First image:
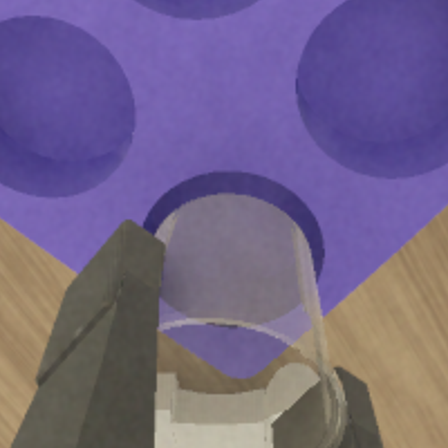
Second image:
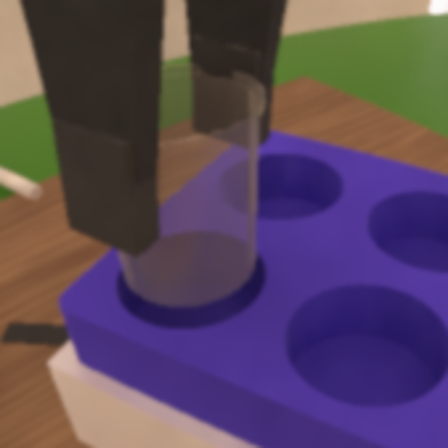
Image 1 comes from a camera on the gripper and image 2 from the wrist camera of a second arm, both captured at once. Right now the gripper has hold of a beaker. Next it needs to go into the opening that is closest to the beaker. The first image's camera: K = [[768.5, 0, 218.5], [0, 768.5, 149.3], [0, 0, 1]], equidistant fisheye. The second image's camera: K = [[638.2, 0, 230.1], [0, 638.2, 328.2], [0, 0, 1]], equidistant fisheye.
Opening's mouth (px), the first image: [231, 254]
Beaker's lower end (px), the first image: [230, 265]
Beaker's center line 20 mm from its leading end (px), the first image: [224, 320]
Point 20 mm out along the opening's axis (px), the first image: [225, 307]
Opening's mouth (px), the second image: [190, 275]
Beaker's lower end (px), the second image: [189, 261]
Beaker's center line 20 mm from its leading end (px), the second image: [181, 200]
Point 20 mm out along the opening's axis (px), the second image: [182, 216]
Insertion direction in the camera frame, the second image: [0.06, 0.71, 0.70]
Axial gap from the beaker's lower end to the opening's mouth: 4.9 mm
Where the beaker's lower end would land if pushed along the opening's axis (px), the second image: [191, 275]
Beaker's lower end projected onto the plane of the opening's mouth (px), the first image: [231, 253]
